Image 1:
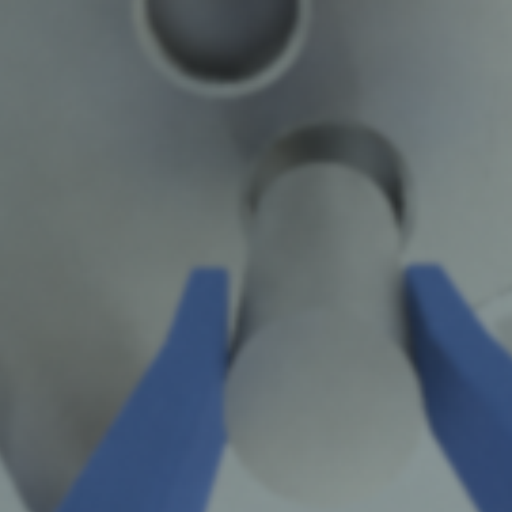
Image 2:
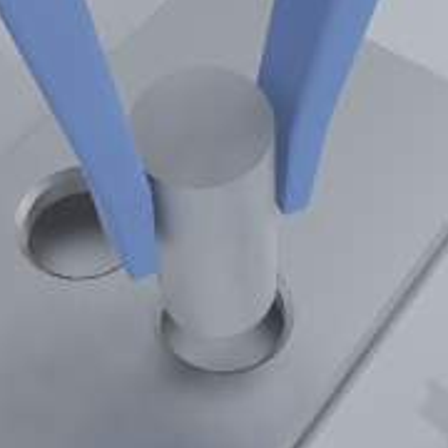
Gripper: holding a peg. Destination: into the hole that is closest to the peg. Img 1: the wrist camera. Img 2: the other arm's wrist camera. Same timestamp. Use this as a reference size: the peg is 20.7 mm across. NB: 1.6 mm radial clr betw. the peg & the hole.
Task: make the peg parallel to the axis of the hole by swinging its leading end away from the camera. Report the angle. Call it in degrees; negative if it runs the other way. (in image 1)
1

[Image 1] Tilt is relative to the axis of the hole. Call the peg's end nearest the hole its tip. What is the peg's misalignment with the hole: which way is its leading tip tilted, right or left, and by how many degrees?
Right, 5 degrees

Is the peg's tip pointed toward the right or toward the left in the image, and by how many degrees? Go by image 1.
Toward the right, 5°
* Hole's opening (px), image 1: [327, 205]
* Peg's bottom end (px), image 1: [324, 234]
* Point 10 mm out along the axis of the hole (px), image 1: [332, 227]
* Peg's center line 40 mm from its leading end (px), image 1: [322, 367]
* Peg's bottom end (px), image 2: [217, 284]
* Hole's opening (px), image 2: [221, 309]
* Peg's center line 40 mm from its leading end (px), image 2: [203, 161]
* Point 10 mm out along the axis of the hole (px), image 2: [222, 282]
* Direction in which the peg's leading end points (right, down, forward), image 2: [0.08, 0.50, 0.86]
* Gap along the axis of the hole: 11.3 mm
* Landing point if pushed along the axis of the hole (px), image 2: [217, 314]
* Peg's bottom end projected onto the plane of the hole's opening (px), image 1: [319, 209]

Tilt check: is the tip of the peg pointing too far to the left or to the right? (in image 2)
right

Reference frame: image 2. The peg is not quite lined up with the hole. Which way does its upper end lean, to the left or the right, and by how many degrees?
To the left, 3°
